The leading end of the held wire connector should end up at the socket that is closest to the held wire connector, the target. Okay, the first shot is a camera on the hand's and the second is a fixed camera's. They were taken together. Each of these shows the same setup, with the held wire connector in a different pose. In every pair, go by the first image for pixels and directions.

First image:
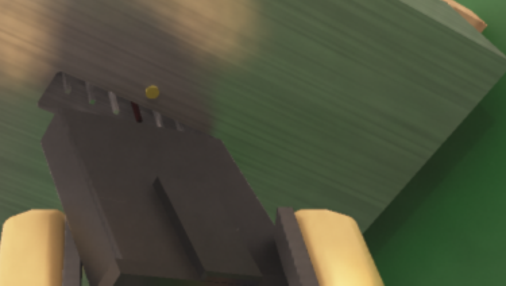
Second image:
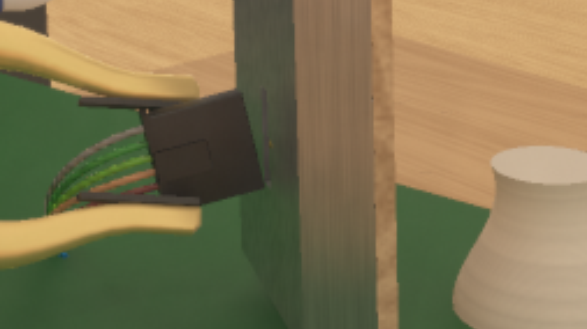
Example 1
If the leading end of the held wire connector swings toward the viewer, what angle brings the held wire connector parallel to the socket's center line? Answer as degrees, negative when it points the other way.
-6
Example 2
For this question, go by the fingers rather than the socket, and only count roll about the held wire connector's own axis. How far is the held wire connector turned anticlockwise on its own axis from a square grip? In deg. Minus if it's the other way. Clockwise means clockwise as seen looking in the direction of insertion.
-27
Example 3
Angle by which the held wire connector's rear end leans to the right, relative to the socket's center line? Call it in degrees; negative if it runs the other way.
8
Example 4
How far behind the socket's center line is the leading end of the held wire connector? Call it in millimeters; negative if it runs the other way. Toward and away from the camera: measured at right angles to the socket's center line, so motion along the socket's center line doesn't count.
0.0

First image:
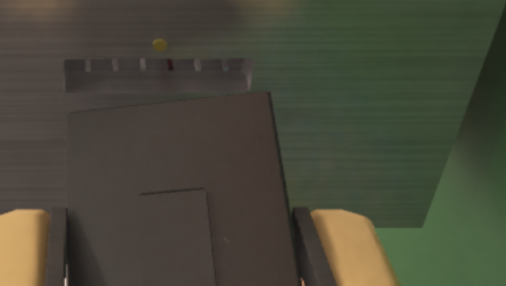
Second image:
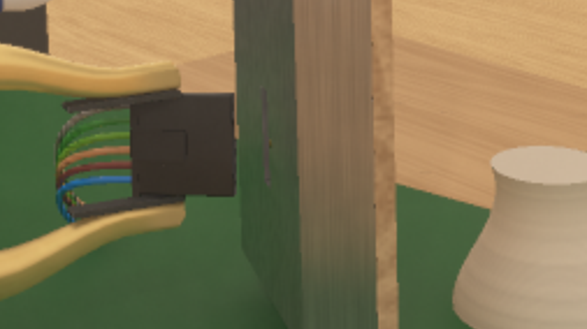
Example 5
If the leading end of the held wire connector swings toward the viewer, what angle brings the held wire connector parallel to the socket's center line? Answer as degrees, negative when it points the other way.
-20
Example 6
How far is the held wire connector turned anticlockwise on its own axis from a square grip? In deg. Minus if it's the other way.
12
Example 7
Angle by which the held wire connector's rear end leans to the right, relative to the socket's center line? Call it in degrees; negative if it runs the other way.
-2
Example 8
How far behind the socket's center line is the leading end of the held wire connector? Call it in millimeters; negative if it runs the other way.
-1.9

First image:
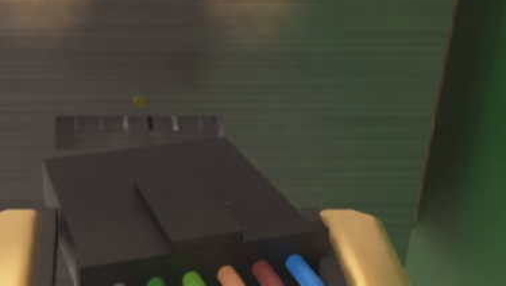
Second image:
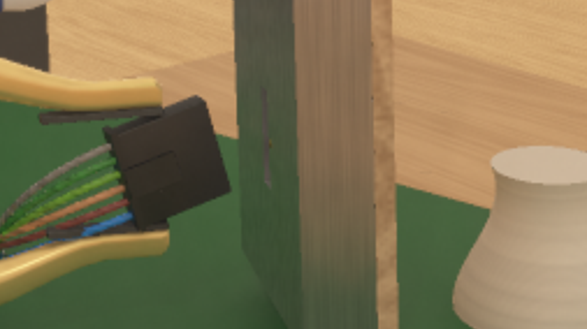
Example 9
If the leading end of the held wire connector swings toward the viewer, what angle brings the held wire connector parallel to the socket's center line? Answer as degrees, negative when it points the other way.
10
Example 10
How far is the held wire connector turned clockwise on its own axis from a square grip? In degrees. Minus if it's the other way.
-1
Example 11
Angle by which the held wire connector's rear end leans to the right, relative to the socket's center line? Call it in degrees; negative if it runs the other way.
14
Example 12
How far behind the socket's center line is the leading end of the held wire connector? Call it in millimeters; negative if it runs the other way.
-4.6

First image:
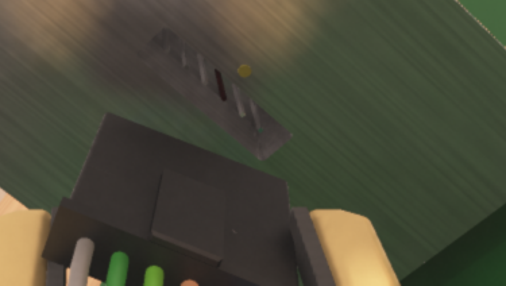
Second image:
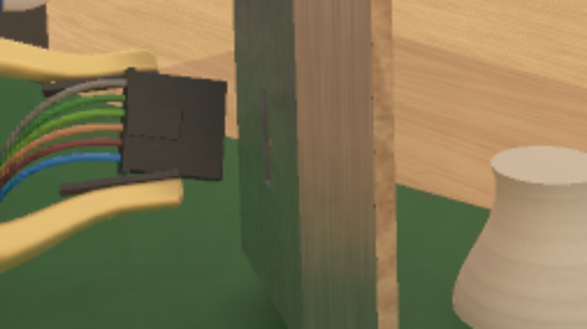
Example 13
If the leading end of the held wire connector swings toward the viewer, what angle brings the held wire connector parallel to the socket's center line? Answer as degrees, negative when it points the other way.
9
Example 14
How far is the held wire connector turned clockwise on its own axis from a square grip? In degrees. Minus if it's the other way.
18
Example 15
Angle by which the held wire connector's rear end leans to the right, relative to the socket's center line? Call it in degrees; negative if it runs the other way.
-7
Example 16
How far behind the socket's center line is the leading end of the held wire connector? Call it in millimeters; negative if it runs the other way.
4.3
